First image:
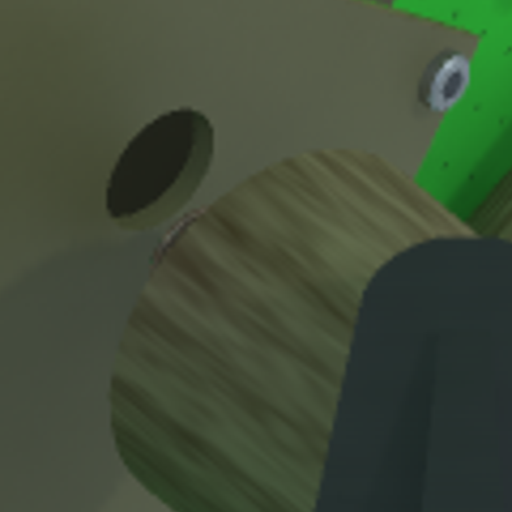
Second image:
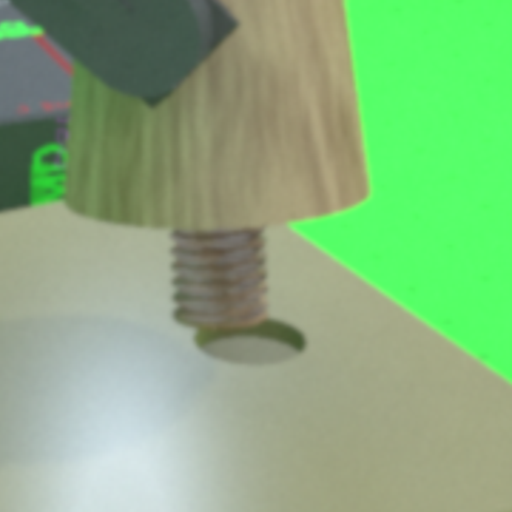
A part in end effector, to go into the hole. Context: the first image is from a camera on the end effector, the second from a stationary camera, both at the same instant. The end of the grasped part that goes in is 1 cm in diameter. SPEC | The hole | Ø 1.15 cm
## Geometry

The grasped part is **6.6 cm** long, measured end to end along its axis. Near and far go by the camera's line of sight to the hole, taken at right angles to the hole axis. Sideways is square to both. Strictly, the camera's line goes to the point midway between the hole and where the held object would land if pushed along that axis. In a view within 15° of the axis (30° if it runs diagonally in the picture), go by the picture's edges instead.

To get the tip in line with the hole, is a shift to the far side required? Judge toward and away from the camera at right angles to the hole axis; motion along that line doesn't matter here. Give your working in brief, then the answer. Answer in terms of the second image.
The second image: tip at [220, 318], hole at [250, 340]
The first image: tip at [197, 255], hole at [162, 170]
Let g be the gap along the axis, d the offset away from the second image's camera, and s the offset to the right in the second image
s ≈ -3.1 mm
In the second image it looks 2.1 mm out along the axis: 0.9 g + 0.44 d = 2.1
In the first image it looks 6.7 mm out along the axis: 0.8 g - 0.59 d + 0.12 s = 6.7
Solving: g = 4.9 mm, d = -5.3 mm
So: Yes
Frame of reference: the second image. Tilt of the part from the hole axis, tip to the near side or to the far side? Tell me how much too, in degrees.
Near side, 11 degrees
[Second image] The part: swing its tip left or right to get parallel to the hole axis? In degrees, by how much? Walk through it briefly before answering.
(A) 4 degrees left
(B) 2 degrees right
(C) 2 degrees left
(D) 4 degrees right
Tip at [220, 318]
20 mm back along its center line: [214, 124]
If it were straight, that would be at [226, 135]
The difference has a component of 13.4 px left
At about 10.15 px/mm, that's 13.4 / 10.15 = 1.3 mm
Its tail end leans asin(1.3 / 20) = 4° that way, so its tip points right
So: A
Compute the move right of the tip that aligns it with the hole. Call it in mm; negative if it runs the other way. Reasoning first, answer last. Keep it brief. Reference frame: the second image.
Tip at [220, 318], hole at [250, 340]
Gap along the axis ≈ 4.9 mm
Pushed straight in, it lands at [219, 361]
Its miss has a component of 30.2 px left
Scale that way ≈ 9.87 px/mm
Offset = 30.2 / 9.87 = 3.1 mm
So: 3.1
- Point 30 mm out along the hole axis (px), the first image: [430, 360]
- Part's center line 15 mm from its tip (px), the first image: [302, 342]
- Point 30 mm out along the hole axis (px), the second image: [260, 69]
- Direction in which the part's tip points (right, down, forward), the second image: [0.06, 0.98, 0.20]
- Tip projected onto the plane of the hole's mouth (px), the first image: [159, 227]
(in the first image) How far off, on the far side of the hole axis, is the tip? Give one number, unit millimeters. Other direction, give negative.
4.7
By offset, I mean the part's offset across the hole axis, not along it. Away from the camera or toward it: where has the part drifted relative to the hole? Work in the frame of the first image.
Away from it
